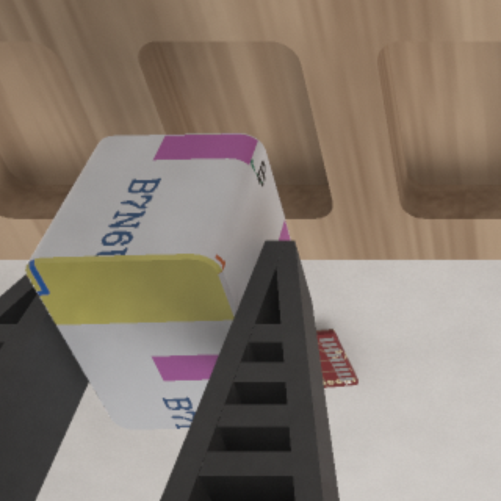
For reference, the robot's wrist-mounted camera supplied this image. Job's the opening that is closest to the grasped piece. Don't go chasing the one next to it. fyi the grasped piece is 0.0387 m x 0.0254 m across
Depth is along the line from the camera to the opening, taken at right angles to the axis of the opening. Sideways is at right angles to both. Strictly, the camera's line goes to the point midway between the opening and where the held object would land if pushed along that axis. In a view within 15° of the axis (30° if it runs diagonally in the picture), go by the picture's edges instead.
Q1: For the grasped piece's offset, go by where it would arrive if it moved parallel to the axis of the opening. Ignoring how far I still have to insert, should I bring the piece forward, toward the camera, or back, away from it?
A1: I should bring it forward.
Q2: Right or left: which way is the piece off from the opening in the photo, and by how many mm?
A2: Right, 1.0 mm
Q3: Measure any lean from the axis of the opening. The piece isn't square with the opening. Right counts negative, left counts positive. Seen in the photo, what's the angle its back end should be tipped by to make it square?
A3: 2°
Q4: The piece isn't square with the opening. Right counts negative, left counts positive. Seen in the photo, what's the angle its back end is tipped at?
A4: -2°
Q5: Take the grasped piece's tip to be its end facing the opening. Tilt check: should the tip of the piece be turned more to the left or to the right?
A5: right
